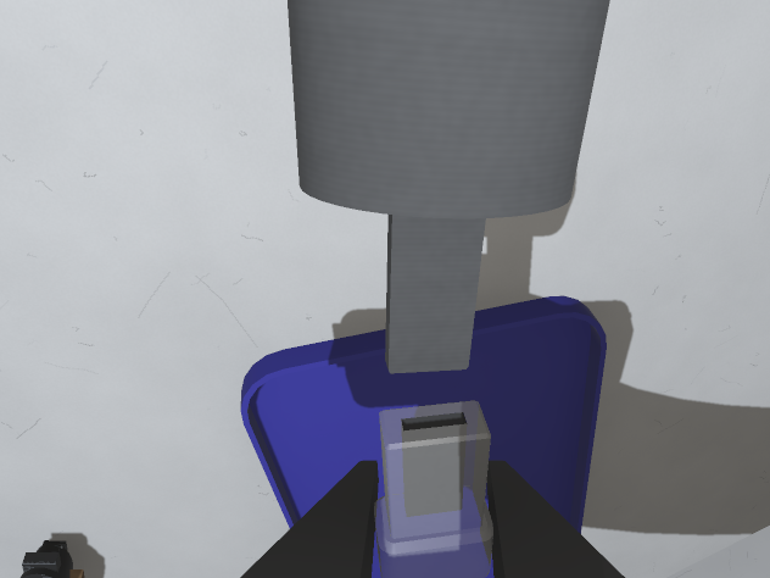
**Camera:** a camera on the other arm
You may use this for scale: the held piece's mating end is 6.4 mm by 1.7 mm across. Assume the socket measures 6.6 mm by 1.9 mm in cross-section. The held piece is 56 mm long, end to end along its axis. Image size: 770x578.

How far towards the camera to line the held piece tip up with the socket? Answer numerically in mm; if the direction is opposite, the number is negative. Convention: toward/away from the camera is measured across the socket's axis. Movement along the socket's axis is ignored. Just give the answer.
-8.1

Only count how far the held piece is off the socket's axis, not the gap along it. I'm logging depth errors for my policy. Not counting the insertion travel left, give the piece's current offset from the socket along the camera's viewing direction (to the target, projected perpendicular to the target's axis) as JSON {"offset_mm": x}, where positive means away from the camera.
{"offset_mm": -8.1}

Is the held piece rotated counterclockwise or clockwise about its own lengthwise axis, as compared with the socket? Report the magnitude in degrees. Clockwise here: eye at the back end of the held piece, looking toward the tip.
2.1° counterclockwise

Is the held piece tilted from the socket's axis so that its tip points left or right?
Left
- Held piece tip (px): [426, 366]
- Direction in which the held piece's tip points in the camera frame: [-0.07, 0.80, 0.60]
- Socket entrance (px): [433, 421]
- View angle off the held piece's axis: 59.9°
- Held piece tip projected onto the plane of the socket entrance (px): [426, 477]

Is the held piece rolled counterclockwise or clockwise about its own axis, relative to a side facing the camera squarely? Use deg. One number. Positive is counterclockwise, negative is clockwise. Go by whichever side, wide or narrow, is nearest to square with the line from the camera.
+13.8

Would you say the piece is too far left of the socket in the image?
Yes

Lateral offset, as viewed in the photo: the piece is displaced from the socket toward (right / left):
Left

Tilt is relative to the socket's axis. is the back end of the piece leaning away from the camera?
yes

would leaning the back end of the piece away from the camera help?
no
